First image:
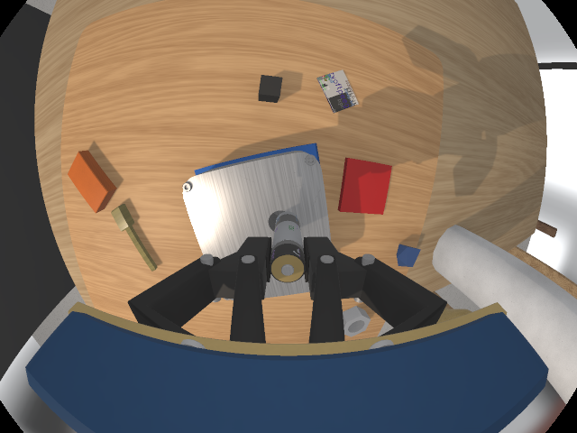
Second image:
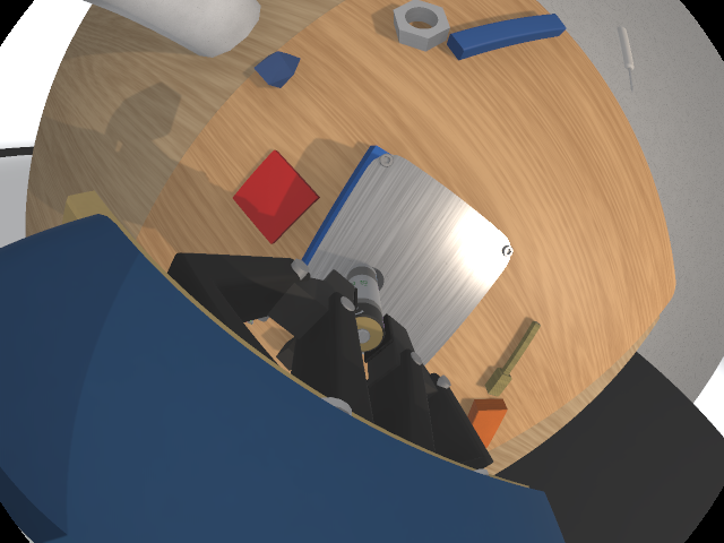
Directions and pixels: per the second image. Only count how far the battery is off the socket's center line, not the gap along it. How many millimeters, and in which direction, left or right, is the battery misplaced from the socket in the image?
3 mm, left

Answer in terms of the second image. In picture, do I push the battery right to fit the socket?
Yes

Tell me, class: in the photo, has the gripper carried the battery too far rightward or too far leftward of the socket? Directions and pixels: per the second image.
It has carried it too far leftward.

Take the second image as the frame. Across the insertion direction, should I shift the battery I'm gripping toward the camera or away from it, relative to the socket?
I should shift it away from the camera.

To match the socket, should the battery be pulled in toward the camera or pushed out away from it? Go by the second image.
Pushed out
